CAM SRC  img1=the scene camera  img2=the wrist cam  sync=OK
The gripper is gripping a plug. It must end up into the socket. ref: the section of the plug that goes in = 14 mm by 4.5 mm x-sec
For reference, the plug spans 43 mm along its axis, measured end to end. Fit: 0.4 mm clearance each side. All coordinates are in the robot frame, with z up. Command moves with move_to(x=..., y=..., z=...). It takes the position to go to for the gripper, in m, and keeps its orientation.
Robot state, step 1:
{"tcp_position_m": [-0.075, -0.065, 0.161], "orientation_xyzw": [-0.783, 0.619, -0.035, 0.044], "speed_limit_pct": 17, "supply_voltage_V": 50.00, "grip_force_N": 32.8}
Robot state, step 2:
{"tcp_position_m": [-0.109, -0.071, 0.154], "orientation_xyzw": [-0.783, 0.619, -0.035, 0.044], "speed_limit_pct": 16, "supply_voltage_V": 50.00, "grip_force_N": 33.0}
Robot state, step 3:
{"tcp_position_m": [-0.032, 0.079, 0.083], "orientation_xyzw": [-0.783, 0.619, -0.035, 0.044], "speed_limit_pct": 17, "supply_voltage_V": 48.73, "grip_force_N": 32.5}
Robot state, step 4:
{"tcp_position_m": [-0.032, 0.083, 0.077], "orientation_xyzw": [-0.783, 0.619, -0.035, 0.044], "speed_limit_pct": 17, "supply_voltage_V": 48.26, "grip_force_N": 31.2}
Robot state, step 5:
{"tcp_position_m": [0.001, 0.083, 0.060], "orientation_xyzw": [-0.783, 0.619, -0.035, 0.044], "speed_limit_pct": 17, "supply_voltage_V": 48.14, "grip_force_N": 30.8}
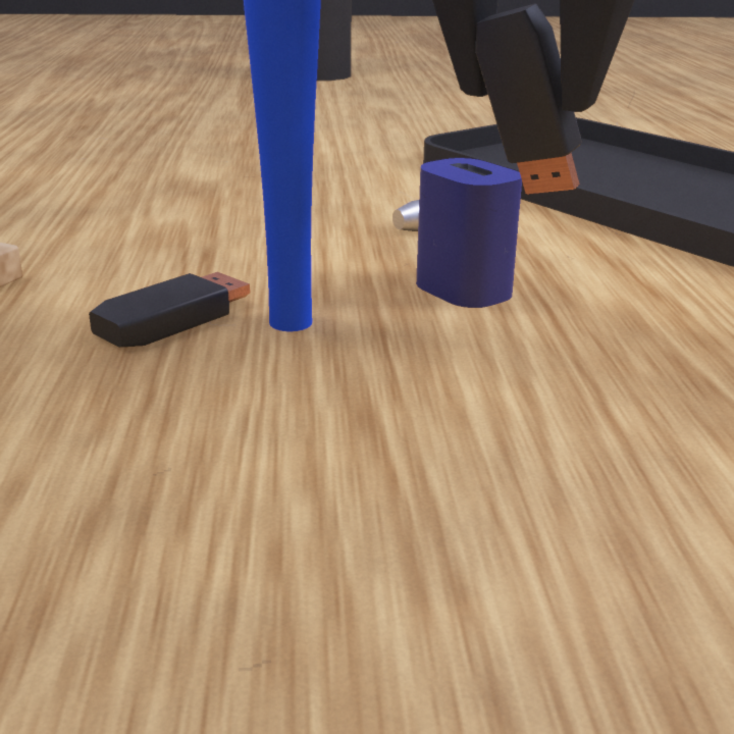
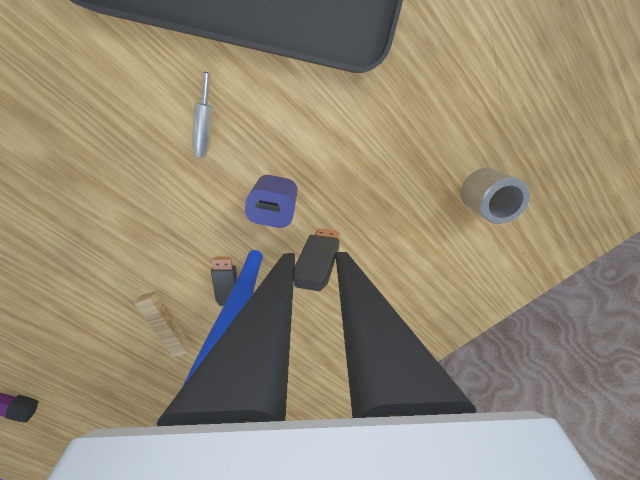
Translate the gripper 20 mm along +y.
move_to(x=0.001, y=0.103, z=0.060)
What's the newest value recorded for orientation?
[-0.783, 0.619, -0.035, 0.044]
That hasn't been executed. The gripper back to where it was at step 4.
move_to(x=-0.032, y=0.083, z=0.077)
